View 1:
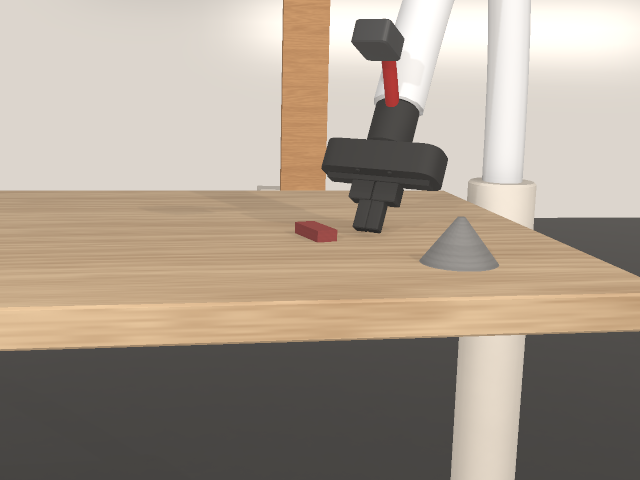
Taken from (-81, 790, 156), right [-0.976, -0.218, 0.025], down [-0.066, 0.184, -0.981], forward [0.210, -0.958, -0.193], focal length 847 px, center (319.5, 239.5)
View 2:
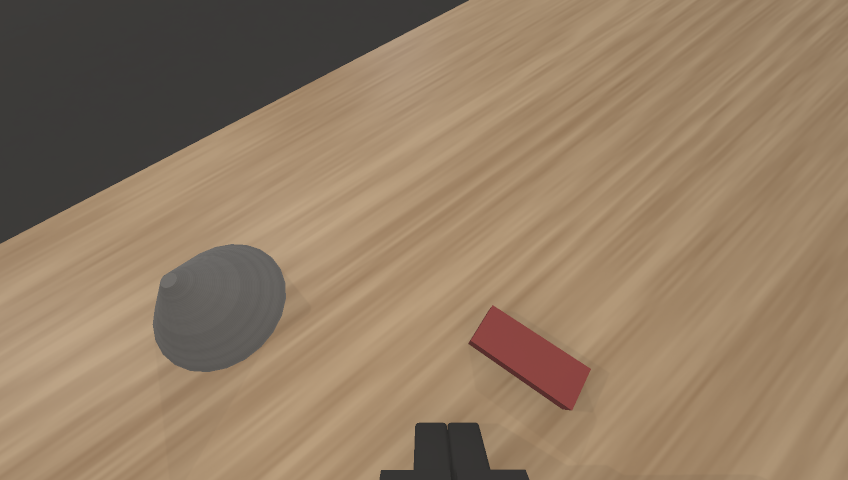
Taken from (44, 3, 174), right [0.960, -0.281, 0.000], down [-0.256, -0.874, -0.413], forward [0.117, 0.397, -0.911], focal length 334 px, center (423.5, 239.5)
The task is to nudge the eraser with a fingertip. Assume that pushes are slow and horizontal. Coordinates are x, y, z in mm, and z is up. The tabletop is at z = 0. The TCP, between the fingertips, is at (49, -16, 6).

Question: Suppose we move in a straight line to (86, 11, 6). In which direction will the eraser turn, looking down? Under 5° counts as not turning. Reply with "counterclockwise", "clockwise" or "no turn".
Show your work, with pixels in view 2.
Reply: The push goes from (446, 433) to (504, 347).
In view 2, it goes mostly up.
The center of mass is at (526, 355).
The push's line passes left of the center of mass.
Pushing up, left of the center of mass, turns it clockwise.
Answer: clockwise
